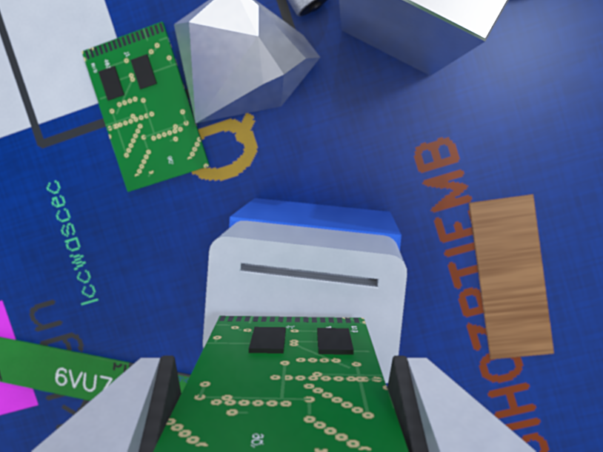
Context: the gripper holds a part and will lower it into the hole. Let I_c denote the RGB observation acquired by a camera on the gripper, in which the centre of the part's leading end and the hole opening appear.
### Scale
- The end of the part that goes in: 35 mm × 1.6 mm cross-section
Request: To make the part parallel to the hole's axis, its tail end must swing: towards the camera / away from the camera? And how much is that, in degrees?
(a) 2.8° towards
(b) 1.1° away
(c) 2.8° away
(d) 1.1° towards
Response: c
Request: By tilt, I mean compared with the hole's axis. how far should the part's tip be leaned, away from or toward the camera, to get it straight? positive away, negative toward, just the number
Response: -2.8°
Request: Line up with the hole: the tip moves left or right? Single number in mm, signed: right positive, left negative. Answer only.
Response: 0.9
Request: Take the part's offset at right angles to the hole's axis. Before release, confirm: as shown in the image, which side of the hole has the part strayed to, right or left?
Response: Left
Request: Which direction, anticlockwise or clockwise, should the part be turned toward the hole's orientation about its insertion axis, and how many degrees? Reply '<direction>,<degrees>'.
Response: clockwise,4.9
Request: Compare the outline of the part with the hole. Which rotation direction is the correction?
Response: Clockwise
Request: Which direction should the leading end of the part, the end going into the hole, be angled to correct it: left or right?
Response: right
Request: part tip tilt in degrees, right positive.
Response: -4.3
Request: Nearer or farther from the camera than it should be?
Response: farther
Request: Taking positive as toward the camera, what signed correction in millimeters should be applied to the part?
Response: +9.3 mm
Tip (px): (291, 319)
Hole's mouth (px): (308, 275)
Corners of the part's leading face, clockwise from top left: (219, 315), (363, 317), (363, 323), (219, 321)
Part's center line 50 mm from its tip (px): (282, 439)
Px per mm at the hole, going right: 3.9
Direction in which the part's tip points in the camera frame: [0.04, -0.05, 1.00]
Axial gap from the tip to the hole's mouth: 8.2 mm
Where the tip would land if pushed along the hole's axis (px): (294, 307)
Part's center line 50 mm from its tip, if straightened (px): (253, 446)
